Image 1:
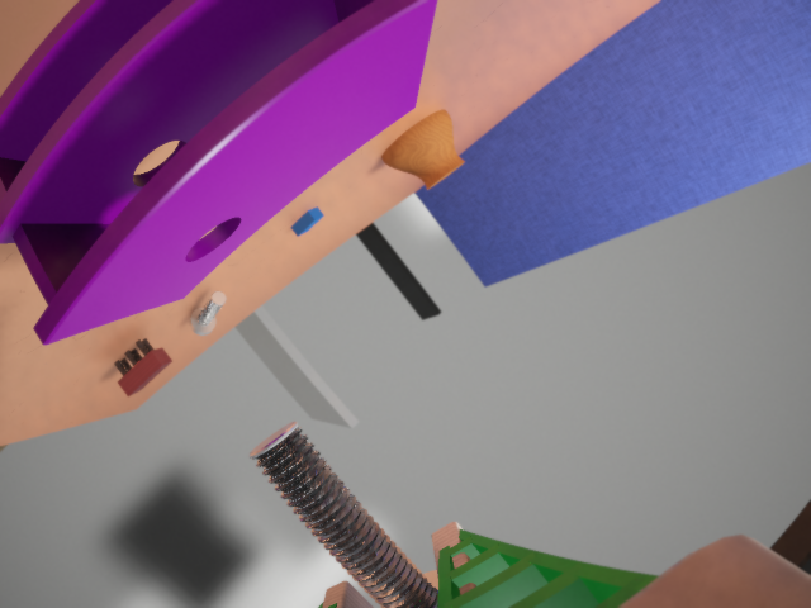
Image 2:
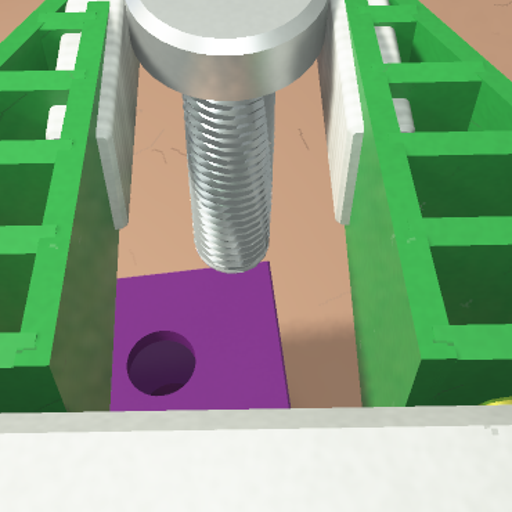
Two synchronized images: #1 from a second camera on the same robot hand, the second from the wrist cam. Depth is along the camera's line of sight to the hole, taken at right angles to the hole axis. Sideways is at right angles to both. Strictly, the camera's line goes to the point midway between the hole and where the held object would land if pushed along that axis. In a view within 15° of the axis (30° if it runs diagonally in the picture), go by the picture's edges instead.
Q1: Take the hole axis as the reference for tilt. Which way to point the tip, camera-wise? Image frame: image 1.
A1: Toward the camera.
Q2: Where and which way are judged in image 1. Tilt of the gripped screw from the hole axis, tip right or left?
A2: right
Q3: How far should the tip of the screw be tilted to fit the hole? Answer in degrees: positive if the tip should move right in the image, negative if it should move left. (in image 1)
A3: -6°
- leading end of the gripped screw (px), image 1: (272, 437)
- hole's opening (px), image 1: (213, 239)
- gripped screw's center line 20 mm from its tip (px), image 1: (334, 516)
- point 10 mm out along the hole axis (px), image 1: (245, 283)
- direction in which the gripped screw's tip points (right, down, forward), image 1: [-0.57, -0.82, -0.02]
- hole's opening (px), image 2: (161, 362)
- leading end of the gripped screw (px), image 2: (232, 240)
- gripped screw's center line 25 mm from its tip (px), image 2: (230, 146)
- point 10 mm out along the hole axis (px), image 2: (154, 331)
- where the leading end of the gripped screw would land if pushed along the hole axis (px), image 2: (246, 360)
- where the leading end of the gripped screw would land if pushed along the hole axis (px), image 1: (156, 293)
